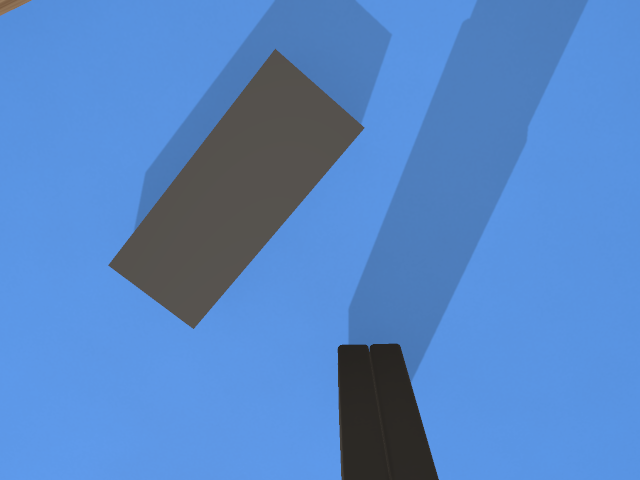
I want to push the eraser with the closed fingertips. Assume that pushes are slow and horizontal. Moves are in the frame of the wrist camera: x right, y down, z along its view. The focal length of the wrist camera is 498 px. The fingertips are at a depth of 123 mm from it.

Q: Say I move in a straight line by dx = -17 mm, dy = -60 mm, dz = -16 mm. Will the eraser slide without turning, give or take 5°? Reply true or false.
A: false

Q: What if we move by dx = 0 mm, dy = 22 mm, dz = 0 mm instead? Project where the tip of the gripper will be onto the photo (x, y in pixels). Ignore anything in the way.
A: (369, 476)

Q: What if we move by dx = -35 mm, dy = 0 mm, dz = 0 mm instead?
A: (226, 386)
